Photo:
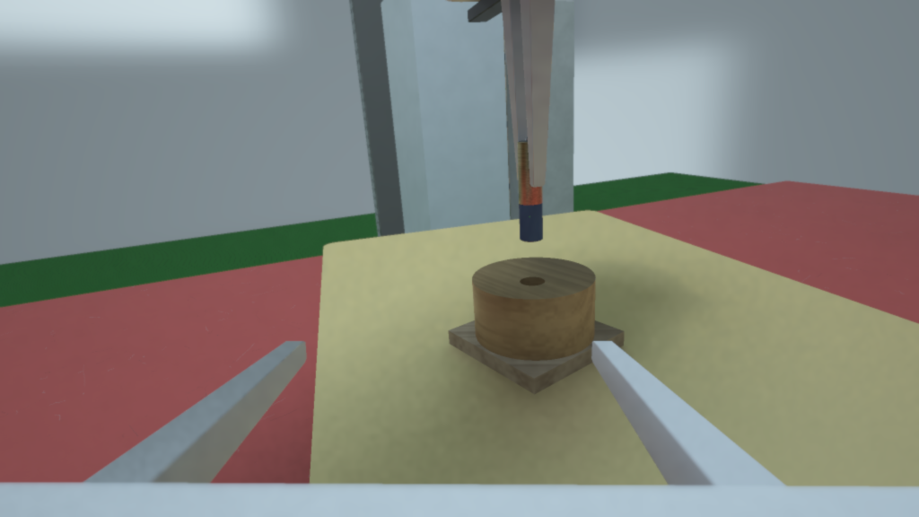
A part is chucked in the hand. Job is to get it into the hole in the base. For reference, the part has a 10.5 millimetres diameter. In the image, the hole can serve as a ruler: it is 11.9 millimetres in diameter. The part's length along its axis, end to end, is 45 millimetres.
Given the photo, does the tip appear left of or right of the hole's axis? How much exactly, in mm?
0.0 mm
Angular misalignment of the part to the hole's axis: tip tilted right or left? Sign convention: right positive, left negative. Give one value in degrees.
0
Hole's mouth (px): (532, 281)
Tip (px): (531, 239)
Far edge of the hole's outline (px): (532, 276)
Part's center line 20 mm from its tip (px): (530, 196)
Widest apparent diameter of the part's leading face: 22 px
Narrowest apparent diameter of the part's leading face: 6 px
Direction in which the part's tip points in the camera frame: [0.07, 0.95, 0.30]
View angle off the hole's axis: 69 degrees
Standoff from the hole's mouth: 20.4 mm
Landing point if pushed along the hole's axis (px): (532, 281)
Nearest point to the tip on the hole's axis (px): (531, 239)
